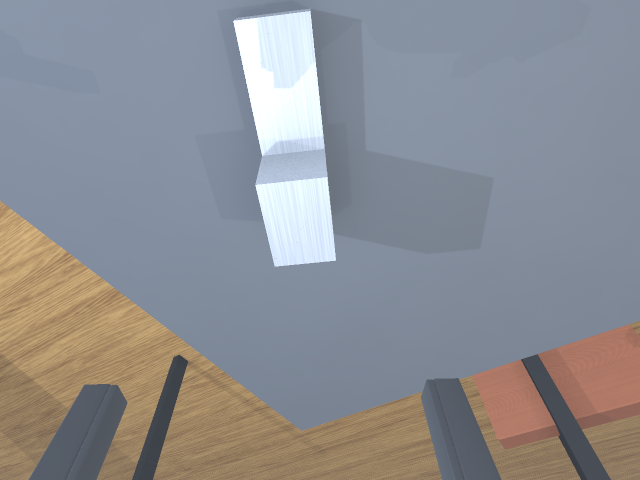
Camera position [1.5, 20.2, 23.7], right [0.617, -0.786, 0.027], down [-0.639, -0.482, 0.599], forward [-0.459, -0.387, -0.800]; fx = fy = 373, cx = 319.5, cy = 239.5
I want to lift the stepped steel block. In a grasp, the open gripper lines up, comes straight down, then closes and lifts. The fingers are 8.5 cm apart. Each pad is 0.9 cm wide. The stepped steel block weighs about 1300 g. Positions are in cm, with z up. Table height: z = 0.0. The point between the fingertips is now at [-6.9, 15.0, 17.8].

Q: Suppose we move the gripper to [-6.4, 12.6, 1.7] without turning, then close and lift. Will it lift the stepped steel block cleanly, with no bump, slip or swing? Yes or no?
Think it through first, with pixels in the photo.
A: Open fingertips: [260, 171] and [391, 171]
Their height above the table: 1.7 cm
Way in: clear.
The fingers overlap it by 3.4 cm from their tips.
Width at the pads: 4.0 cm
Once gripped, the pads press on it head-on.
Weight: about 1300 g
Center of mass: [296, 178], 0.3 cm horizontally from the middle of where it's gripped
The pads can hold that.
Answer: Yes
